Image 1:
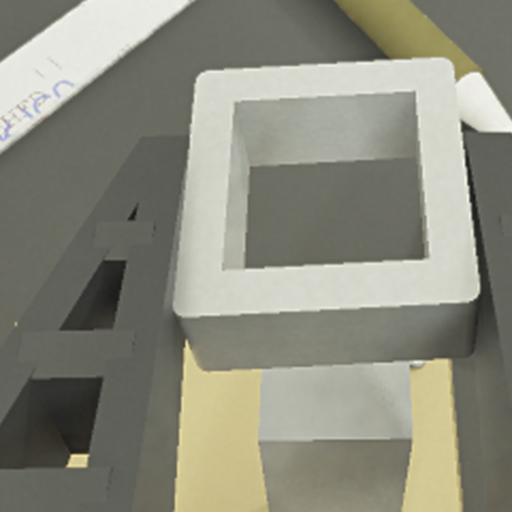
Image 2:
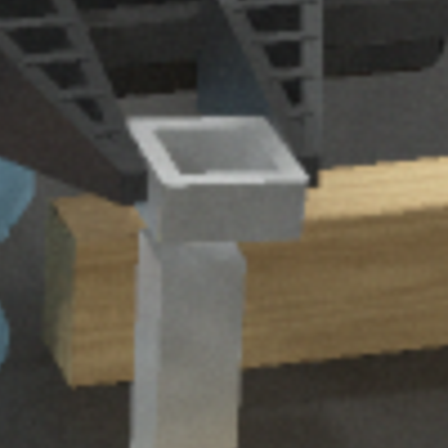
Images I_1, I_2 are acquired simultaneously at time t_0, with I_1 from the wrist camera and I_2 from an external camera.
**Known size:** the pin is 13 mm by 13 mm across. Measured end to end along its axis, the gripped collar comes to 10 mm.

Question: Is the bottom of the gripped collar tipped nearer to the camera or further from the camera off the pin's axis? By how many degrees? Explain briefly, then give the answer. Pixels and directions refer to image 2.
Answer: Bottom at (208, 209)
10 mm back along its center line: (215, 149)
If it were straight, that would be at (210, 150)
The difference has a component of 0.7 px further from the camera
At about 3.0 px/mm, that's 0.7 / 3.0 = 0.2 mm
Its top leans asin(0.2 / 10) = 1° that way, so its bottom points nearer to the camera
Final answer: 1 degree nearer
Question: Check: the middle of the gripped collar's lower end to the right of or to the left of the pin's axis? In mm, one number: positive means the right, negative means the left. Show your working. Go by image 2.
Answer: Bottom at (208, 209), pin at (191, 244)
Gap along the axis ≈ 9.5 mm
Pushed straight on, it lands at (205, 264)
Its miss has a component of 14.4 px to the right
Scale that way ≈ 6.7 px/mm
Offset = 14.4 / 6.7 = 2.1 mm
Final answer: 2.1
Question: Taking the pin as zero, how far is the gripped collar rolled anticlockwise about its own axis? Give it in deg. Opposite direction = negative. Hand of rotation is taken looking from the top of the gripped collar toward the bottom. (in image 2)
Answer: 1
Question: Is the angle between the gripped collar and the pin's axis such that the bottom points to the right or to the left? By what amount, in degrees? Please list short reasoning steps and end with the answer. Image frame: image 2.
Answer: Bottom at (208, 209)
10 mm back along its center line: (215, 149)
If it were straight, that would be at (210, 150)
The difference has a component of 4.6 px to the right
At about 6.83 px/mm, that's 4.6 / 6.83 = 0.7 mm
Its top leans asin(0.7 / 10) = 4° that way, so its bottom points to the left
Final answer: 4 degrees left
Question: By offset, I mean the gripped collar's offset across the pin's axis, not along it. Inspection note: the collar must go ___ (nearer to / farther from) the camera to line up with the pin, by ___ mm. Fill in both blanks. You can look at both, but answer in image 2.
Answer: Farther from, 6.4 mm
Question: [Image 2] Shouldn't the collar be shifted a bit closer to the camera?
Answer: No
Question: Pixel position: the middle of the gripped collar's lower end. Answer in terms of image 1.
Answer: (334, 238)
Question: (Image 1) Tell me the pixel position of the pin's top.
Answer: (335, 362)
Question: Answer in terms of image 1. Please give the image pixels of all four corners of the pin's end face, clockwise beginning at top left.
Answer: (265, 293), (405, 291), (413, 438), (257, 440)
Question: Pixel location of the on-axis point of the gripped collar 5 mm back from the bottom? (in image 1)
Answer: (329, 207)
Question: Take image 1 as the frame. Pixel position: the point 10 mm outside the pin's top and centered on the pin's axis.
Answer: (335, 311)
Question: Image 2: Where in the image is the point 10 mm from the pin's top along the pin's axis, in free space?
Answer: (194, 186)
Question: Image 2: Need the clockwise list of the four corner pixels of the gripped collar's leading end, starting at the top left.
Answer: (116, 178), (256, 174), (302, 241), (157, 245)
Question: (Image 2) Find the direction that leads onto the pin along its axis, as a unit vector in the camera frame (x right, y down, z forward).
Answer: [0.05, 0.91, 0.41]
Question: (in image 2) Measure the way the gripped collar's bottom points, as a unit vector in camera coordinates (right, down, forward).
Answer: [-0.02, 0.91, 0.41]
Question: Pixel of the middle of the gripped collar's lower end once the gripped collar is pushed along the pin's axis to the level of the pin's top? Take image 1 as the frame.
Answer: (334, 289)
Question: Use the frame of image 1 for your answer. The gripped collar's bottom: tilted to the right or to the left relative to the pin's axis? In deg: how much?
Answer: 4 degrees right
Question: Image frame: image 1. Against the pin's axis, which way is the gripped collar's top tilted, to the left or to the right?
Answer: Left
